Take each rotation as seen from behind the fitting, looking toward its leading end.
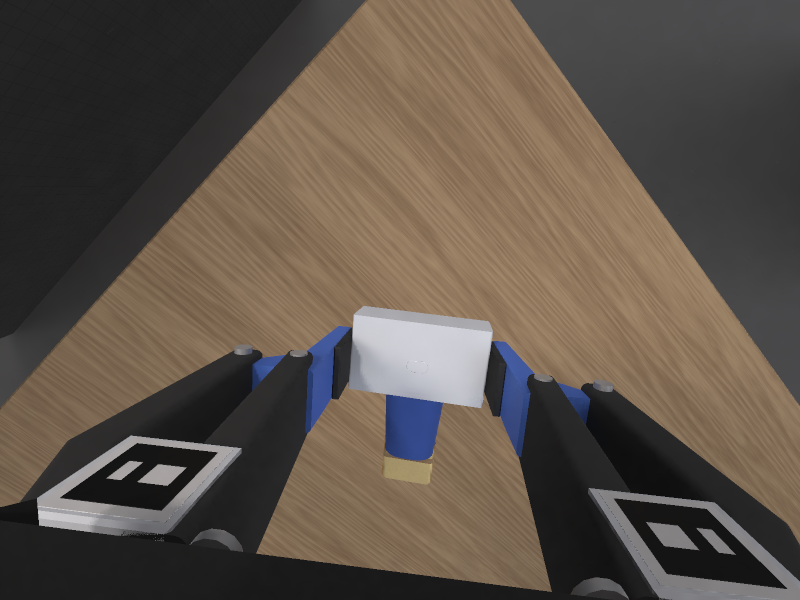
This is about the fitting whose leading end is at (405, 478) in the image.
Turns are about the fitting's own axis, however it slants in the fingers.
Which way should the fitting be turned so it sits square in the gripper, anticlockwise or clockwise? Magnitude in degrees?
Anticlockwise, 3.4°
